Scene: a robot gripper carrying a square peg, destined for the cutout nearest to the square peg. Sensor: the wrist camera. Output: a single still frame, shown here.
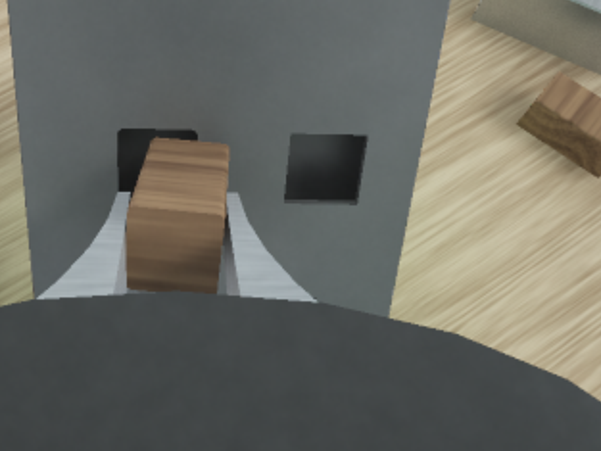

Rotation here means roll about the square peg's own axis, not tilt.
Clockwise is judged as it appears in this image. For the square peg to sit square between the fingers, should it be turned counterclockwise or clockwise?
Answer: Counterclockwise
